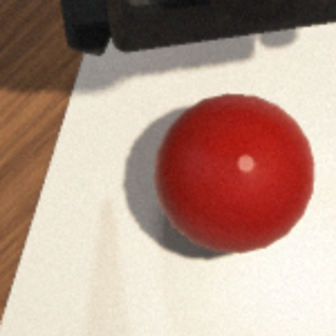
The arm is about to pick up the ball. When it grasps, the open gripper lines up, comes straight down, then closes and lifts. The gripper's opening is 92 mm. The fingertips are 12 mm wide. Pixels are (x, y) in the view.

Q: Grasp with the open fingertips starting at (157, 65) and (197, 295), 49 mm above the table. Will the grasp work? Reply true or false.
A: false
